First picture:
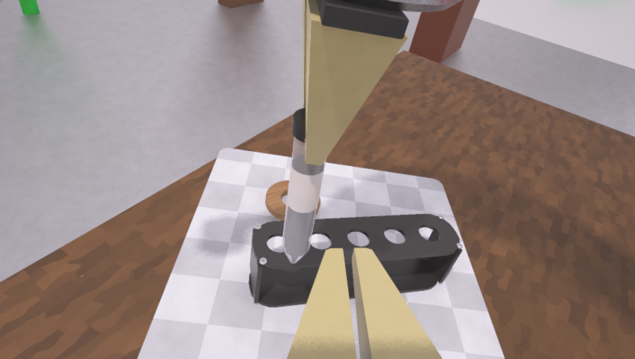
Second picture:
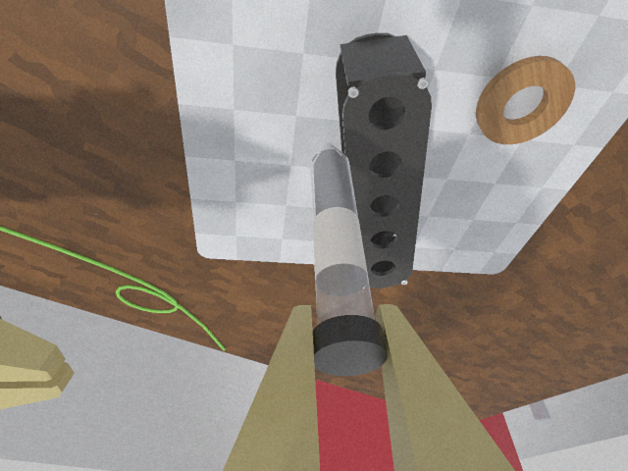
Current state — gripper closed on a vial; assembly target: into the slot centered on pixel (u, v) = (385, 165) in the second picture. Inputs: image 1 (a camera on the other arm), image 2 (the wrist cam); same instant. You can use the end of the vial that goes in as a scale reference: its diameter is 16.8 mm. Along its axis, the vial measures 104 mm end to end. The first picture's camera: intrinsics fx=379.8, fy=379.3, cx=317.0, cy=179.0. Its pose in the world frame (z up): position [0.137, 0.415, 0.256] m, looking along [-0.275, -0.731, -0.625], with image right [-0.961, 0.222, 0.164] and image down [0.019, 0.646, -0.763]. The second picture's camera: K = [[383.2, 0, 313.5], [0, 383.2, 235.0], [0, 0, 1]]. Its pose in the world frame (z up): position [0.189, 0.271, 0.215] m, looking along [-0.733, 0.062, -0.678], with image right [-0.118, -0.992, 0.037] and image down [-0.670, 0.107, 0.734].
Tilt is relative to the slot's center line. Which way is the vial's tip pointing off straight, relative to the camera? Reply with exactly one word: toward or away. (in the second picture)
away

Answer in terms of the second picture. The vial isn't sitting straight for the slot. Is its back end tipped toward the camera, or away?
Toward

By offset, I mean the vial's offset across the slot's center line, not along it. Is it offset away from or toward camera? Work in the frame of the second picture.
Toward

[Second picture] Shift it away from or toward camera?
Away

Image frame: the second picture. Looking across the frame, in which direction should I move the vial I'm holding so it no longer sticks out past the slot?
To the right.

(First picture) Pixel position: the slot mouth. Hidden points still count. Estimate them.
x=320, y=240

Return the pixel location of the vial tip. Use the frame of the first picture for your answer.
x=293, y=261

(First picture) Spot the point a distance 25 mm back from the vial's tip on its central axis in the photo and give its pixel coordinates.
x=297, y=234

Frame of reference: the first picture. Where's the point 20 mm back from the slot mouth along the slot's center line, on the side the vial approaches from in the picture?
x=324, y=221

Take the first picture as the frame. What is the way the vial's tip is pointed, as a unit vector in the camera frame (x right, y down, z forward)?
[-0.14, 0.76, 0.63]

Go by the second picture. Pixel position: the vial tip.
x=327, y=146

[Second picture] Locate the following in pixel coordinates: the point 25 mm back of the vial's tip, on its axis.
x=331, y=180

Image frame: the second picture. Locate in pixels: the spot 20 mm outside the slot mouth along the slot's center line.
x=392, y=189

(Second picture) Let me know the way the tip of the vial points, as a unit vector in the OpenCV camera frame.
[-0.03, -0.71, 0.70]

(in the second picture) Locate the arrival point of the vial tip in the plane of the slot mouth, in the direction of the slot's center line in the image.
x=325, y=126

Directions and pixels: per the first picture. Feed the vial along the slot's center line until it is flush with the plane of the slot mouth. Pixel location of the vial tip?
x=290, y=277

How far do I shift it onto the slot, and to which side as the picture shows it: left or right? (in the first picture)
14.5 mm to the right
